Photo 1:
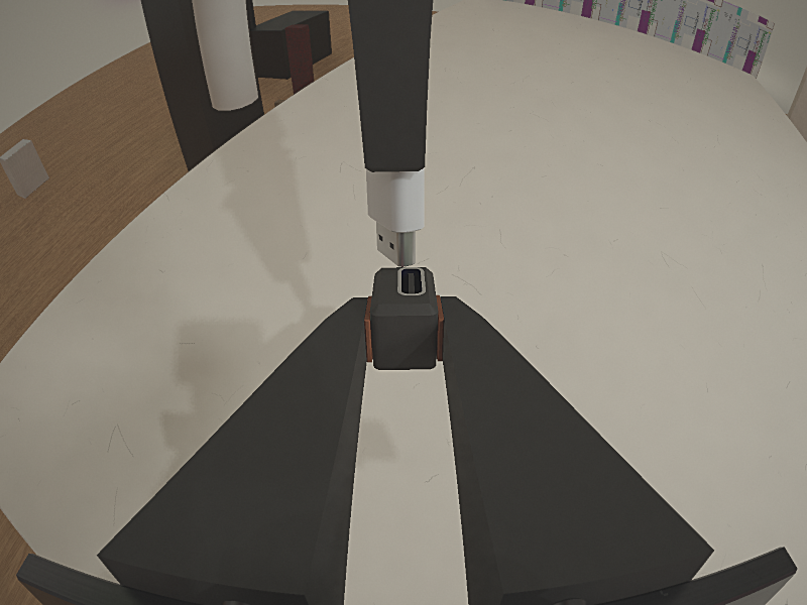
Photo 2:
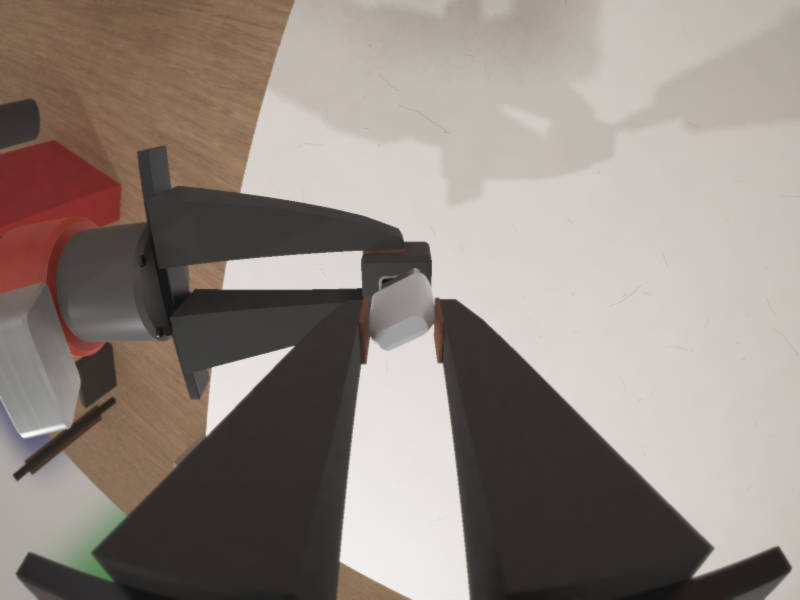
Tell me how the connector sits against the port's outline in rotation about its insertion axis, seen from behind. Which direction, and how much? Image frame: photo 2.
Counterclockwise, 27 degrees
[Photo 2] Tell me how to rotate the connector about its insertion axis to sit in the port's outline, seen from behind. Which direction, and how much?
Clockwise, 27 degrees
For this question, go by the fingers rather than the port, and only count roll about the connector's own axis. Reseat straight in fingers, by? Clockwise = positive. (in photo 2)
+27°
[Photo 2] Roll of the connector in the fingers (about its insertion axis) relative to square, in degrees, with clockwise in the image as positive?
-27°
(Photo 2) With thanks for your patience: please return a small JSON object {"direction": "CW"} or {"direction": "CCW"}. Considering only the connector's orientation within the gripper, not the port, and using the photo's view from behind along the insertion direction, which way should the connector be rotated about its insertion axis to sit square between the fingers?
{"direction": "CW"}
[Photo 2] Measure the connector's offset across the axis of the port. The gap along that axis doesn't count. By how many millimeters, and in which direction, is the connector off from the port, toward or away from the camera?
4.7 mm toward the camera
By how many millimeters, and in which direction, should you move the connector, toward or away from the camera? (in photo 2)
4.7 mm away from the camera
